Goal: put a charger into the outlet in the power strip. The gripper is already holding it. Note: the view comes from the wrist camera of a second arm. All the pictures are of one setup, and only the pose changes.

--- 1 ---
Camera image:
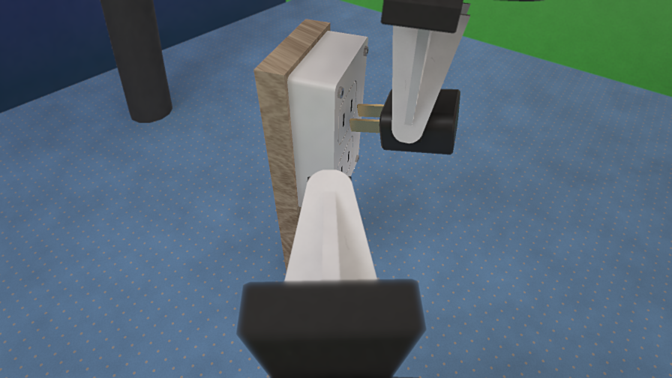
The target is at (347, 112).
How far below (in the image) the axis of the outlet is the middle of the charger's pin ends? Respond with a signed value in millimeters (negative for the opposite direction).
+1.5
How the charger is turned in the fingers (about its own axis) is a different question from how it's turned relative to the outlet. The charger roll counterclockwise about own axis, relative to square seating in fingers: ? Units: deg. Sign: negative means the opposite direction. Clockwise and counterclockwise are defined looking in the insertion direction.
+13
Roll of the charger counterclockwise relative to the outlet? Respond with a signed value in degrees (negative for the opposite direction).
+1
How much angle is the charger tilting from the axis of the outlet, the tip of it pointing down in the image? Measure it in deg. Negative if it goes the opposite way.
+9
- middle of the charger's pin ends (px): (354, 117)
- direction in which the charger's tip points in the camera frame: [-0.93, -0.11, 0.34]

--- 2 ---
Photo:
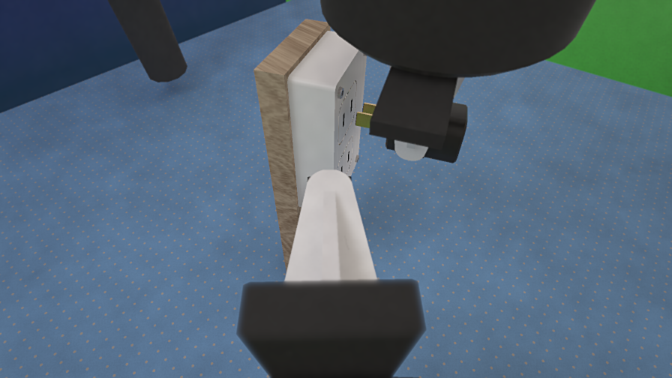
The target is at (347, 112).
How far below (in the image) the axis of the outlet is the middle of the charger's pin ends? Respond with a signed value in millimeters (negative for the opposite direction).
-0.7
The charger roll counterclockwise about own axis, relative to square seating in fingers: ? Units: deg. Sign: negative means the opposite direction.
-21
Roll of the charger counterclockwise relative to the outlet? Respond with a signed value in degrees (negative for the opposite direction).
-12
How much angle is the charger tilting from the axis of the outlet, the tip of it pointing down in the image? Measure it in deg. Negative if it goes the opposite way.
0
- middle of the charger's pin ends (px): (359, 113)
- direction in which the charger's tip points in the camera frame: [-0.95, -0.24, 0.21]

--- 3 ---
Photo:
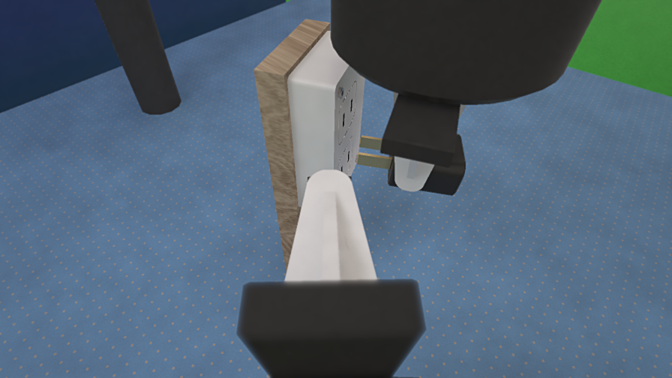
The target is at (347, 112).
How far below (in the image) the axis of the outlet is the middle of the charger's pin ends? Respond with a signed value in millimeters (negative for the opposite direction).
+15.8
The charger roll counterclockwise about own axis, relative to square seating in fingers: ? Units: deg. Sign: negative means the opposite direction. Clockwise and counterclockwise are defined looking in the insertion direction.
0
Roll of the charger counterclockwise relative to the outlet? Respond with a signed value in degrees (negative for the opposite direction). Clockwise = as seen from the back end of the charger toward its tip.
0
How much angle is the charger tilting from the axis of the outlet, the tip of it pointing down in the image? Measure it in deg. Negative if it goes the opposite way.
+3
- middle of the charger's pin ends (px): (358, 149)
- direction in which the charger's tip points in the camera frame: [-0.99, -0.16, 0.03]

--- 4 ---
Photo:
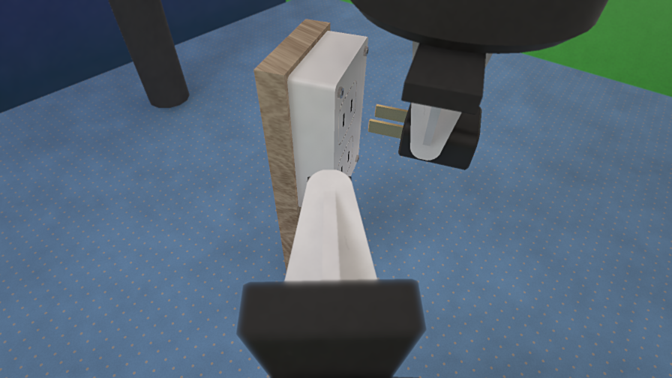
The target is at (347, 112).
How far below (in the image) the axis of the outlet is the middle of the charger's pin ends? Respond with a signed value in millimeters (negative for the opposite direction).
0.0
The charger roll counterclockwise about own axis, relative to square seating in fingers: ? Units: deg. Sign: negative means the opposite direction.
0
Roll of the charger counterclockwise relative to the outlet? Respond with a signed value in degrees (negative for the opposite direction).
0
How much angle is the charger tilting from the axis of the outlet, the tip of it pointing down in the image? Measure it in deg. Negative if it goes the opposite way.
0
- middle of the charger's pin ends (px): (372, 117)
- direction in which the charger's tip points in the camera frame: [-0.95, -0.24, 0.21]
